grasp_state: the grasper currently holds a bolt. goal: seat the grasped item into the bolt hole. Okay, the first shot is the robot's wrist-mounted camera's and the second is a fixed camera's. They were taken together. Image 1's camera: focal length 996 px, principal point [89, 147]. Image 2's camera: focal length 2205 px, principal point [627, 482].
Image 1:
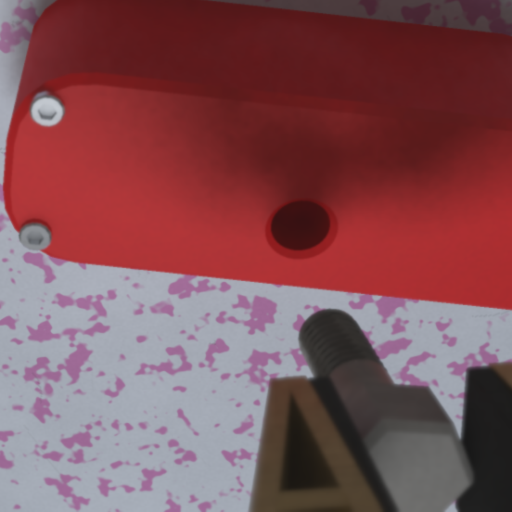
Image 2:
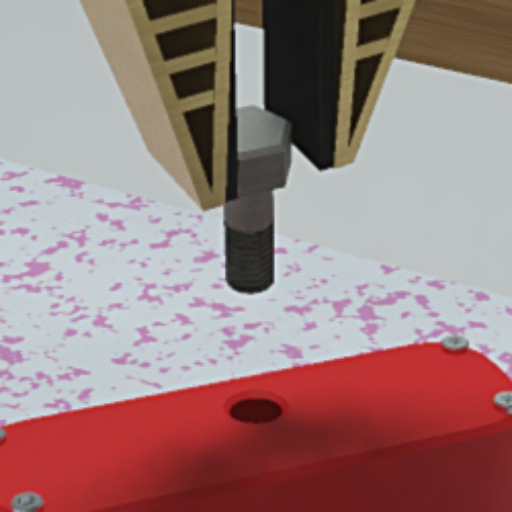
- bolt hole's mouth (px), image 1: [301, 229]
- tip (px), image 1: [328, 335]
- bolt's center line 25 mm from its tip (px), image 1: [394, 455]
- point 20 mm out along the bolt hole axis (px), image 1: [325, 313]
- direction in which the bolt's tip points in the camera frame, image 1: [-0.04, -0.31, 0.95]
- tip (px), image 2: [250, 280]
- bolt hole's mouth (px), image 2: [255, 406]
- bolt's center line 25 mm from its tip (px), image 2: [247, 150]
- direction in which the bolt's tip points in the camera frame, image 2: [-0.10, 0.72, 0.69]
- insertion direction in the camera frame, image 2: [-0.07, 0.84, 0.54]
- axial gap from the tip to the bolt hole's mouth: 22.9 mm
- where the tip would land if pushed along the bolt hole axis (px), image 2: [252, 403]
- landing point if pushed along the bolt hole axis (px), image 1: [300, 236]
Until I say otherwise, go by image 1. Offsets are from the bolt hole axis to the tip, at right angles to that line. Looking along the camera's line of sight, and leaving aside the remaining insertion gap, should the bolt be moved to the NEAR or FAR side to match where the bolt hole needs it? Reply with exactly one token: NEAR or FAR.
NEAR
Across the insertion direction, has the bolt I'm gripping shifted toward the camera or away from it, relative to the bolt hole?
It has shifted away from the camera.
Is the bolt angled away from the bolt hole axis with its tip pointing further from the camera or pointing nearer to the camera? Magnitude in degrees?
further, 8°
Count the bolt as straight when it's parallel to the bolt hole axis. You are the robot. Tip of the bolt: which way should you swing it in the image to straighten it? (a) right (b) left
a
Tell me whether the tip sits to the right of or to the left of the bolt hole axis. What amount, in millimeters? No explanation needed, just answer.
left, 0.4 mm
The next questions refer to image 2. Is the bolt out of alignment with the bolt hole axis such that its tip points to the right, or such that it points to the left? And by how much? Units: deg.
0°
